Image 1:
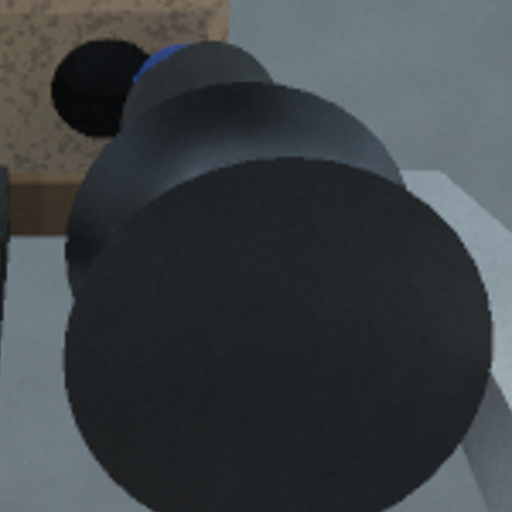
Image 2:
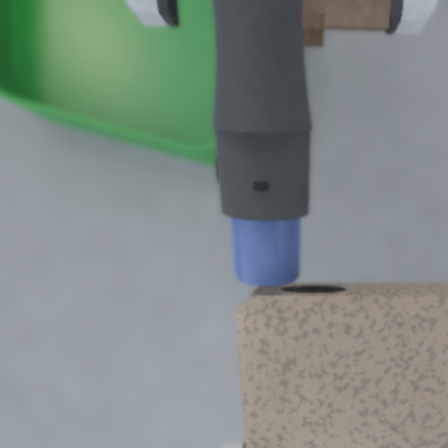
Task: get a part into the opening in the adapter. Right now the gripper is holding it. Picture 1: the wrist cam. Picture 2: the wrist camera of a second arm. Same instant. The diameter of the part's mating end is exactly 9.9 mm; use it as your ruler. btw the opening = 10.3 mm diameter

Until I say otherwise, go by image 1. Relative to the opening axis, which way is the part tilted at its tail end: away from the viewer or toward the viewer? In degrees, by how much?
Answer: Toward, 12°

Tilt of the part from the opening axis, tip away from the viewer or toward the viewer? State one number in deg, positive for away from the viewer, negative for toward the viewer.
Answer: 12
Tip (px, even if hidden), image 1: (185, 96)
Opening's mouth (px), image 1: (106, 89)
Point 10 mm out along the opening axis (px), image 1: (112, 141)
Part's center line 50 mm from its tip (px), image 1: (270, 343)
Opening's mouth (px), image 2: (313, 289)
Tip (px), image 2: (267, 276)
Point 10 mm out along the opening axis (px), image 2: (314, 215)
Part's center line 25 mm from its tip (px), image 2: (260, 57)
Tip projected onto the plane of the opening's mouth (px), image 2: (268, 289)
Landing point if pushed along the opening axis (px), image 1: (183, 87)

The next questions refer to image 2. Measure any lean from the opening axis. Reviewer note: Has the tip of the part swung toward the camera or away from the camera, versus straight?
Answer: The tip has swung 12° away from the camera.

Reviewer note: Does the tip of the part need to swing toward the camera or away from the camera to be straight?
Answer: The tip needs to swing 12° toward the camera.
